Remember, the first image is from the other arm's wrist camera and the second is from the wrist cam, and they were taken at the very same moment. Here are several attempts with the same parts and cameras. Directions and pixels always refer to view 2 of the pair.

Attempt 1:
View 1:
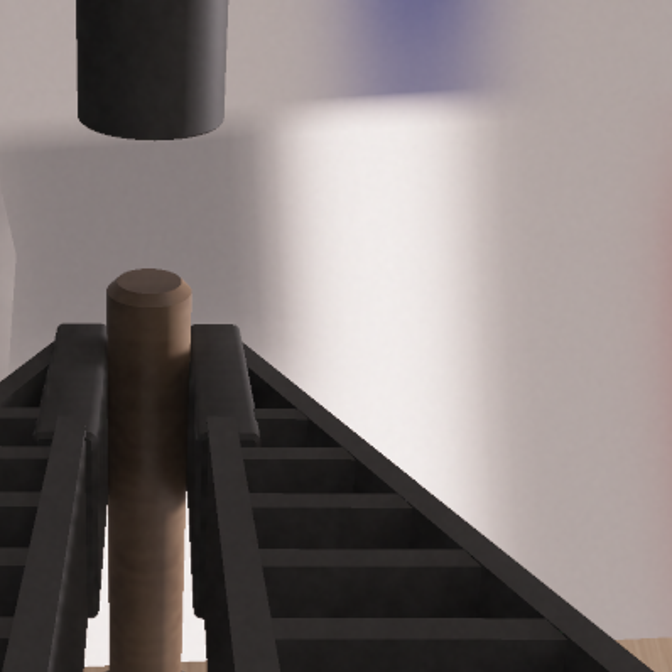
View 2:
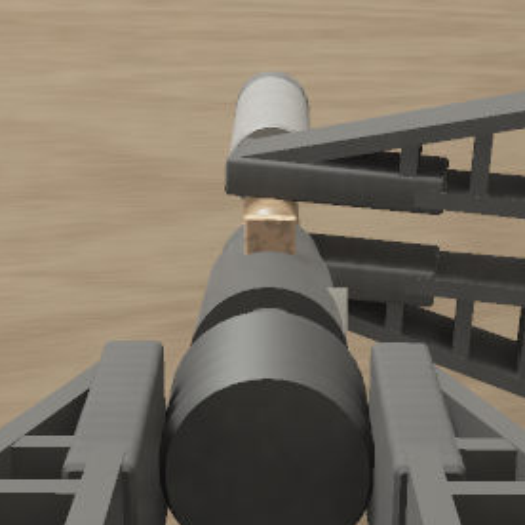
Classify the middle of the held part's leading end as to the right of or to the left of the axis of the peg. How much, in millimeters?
0.0 mm

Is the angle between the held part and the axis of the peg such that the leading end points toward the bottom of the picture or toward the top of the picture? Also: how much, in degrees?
0 deg

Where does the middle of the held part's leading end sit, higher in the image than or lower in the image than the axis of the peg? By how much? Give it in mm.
0.0 mm

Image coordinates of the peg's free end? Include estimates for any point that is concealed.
(270, 238)

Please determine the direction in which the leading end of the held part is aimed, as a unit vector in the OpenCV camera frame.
[-0.05, -0.39, 0.92]

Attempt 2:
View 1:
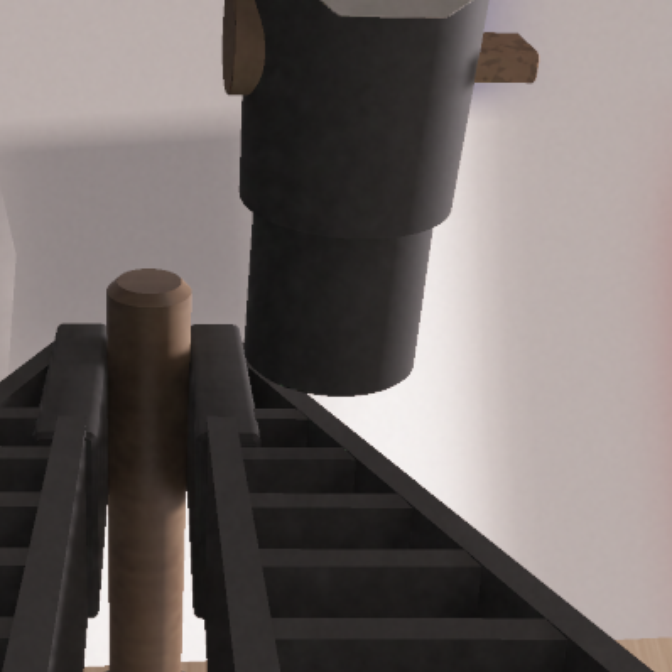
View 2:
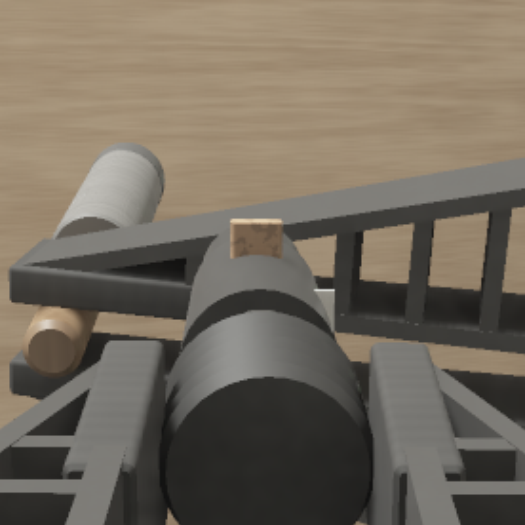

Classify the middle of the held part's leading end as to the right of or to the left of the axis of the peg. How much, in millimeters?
Right, 25.5 mm

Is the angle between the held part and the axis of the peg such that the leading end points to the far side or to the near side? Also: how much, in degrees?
Far side, 1 deg

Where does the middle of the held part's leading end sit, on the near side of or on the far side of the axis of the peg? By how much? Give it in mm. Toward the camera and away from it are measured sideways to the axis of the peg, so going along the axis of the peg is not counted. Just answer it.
Near side, 21.9 mm

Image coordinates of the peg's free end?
(51, 351)

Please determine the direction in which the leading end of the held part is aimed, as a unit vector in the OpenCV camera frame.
[-0.08, -0.38, 0.92]

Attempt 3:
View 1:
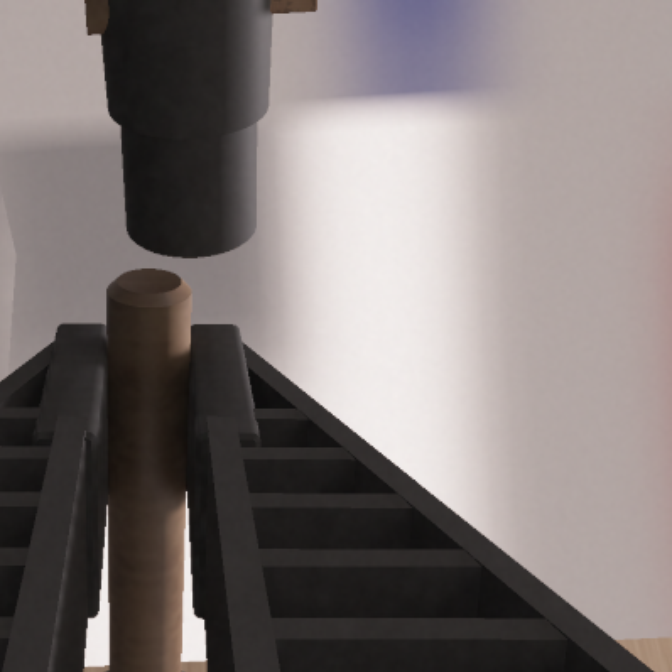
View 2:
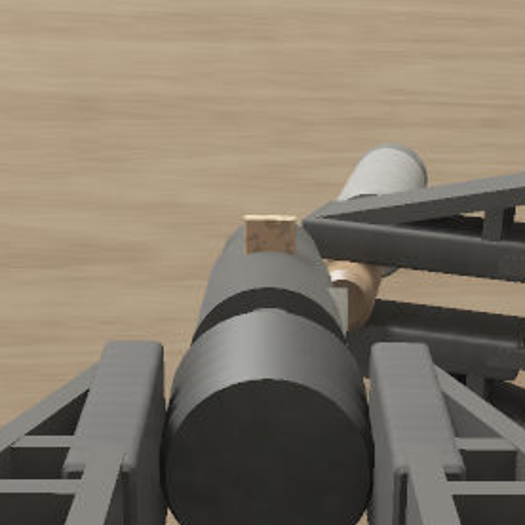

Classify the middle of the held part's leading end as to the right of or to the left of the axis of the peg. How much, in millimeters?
Left, 10.3 mm

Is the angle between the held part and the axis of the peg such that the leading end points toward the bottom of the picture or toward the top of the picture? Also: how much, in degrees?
Up, 3 deg

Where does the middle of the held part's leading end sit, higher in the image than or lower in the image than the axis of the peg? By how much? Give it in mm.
Higher, 5.6 mm

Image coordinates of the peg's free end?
(342, 302)

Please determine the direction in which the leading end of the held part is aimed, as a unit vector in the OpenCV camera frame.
[-0.05, -0.39, 0.92]
